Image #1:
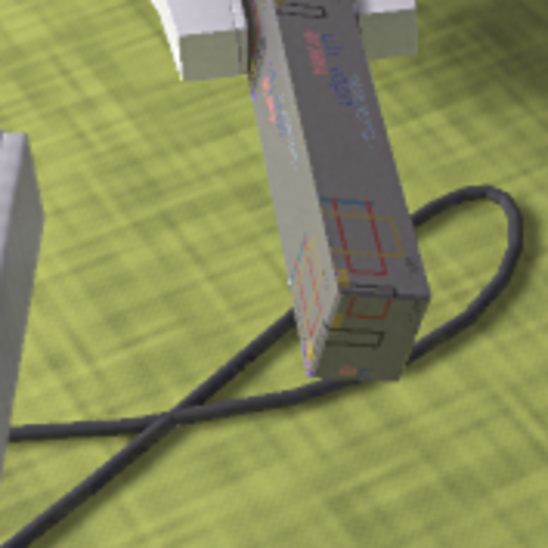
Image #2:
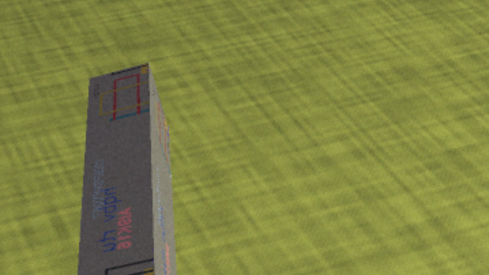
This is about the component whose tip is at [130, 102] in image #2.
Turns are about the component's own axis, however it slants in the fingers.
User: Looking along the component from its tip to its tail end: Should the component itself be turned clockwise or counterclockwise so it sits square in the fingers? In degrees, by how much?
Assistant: 16.5° counterclockwise
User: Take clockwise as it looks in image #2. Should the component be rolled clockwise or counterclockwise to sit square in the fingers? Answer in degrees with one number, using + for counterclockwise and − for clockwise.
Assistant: -16.5
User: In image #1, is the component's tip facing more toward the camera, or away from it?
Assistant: toward
